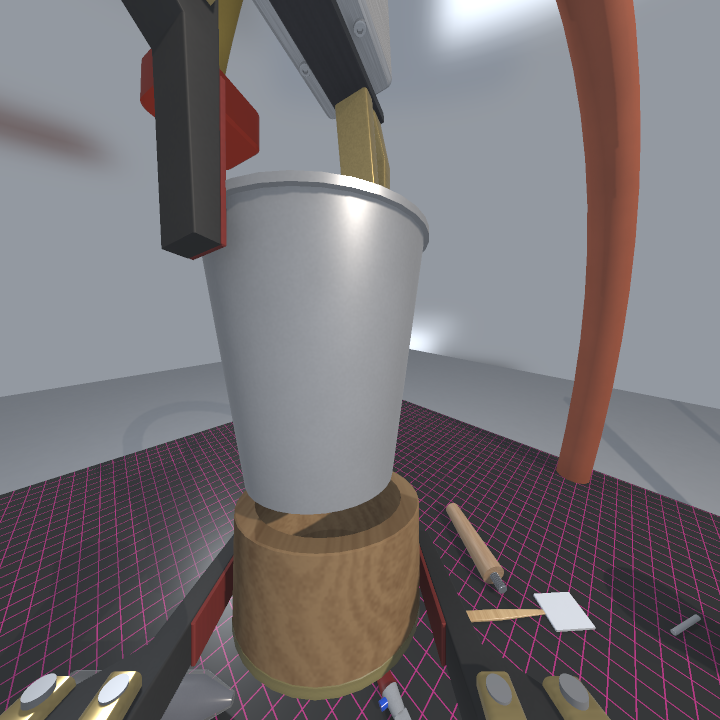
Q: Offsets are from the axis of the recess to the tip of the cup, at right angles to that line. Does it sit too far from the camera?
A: No.
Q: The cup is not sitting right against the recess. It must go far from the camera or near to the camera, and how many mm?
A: Far from the camera, by 8.1 mm.
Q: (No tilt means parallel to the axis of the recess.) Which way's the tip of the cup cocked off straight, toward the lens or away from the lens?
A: Away
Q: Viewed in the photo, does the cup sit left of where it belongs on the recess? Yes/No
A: Yes
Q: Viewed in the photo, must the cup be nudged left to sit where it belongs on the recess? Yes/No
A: No
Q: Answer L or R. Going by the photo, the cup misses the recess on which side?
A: L
